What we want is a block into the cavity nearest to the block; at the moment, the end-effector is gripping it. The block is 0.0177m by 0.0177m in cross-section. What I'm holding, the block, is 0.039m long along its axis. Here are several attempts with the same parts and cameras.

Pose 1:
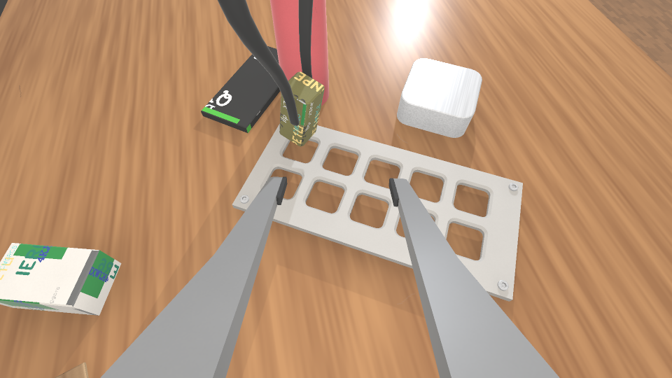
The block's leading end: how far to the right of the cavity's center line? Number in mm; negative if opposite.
-0.2
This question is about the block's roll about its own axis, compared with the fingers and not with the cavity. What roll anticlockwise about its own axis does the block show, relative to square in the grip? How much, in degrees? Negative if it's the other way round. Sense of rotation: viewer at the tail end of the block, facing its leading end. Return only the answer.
-13
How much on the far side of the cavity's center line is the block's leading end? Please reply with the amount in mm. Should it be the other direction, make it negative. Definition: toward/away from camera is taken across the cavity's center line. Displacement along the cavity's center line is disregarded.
+2.4
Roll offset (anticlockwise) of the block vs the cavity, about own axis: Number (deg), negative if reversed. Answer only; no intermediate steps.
-12
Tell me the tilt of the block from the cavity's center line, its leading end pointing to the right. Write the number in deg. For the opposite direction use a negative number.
-9

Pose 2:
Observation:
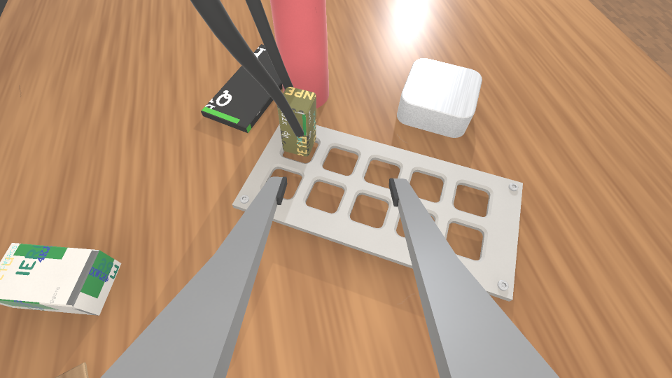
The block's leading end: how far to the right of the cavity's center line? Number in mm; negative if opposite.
-0.2
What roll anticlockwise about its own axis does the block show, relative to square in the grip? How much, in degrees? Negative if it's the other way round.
-20
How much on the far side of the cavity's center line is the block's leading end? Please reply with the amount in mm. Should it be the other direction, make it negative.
+0.4
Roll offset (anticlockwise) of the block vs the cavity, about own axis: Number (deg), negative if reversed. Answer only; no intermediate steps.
+4
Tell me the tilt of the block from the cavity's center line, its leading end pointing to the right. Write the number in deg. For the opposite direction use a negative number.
-3
